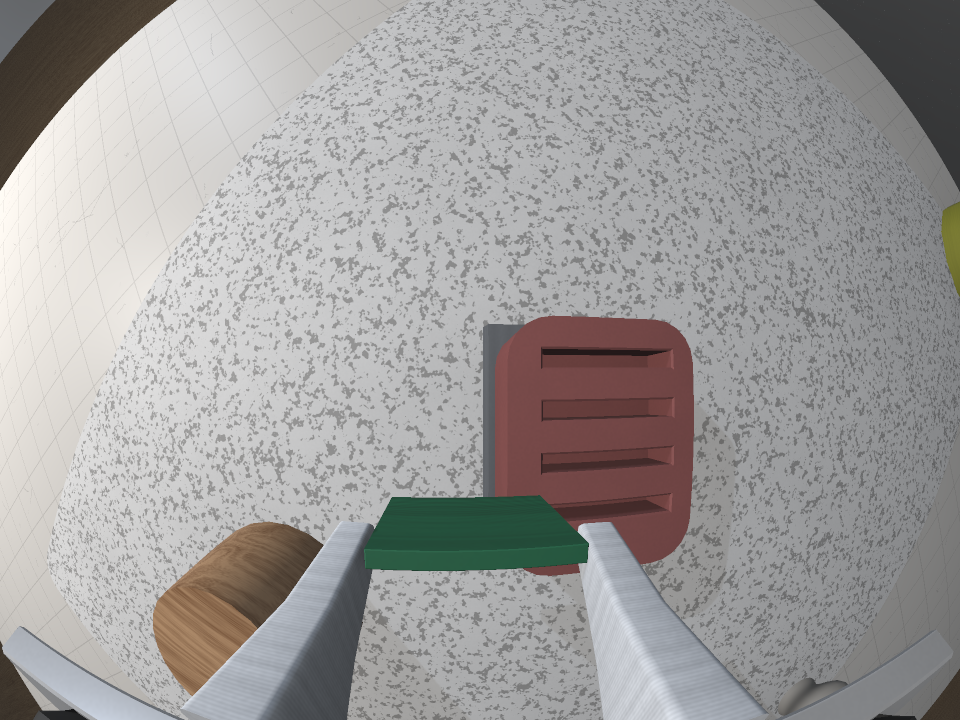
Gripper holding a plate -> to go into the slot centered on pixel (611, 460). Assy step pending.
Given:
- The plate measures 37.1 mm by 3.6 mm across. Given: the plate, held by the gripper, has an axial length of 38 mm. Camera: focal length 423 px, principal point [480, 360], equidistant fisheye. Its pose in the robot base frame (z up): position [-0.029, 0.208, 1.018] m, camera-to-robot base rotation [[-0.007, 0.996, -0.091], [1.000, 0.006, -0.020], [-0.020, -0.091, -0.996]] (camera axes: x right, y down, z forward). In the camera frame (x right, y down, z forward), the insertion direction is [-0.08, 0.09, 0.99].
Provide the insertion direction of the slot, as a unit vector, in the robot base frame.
[0.00, -0.10, -0.99]

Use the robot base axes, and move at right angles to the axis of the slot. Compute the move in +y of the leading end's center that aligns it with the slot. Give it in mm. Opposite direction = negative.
+38.8

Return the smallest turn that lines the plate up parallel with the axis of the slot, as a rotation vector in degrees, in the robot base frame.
[0, 0, 0]

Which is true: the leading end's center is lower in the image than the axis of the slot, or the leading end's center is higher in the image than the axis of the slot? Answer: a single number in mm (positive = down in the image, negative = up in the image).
+9.4

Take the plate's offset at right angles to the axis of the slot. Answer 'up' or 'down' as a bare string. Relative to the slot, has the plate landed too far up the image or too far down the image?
down

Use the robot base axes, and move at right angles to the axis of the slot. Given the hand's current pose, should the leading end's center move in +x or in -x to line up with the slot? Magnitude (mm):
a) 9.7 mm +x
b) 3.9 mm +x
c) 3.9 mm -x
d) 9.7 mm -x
d

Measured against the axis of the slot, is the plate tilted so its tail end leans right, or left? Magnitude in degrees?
0°

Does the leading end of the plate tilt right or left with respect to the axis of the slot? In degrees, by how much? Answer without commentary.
0°

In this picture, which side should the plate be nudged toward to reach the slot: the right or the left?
It should be nudged toward the right.

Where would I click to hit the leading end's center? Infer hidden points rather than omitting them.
[466, 504]

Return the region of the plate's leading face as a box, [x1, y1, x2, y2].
[392, 494, 539, 510]

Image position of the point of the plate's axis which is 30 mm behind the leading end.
[475, 543]

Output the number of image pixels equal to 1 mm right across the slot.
3.4

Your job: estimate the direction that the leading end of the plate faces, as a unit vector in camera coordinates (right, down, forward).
[-0.08, 0.09, 0.99]

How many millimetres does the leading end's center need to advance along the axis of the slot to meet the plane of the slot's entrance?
2.4 mm

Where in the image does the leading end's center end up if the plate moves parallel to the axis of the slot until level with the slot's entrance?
[466, 501]

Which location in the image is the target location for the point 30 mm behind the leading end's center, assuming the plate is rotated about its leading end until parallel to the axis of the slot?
[475, 543]

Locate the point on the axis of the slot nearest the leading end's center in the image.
[615, 461]
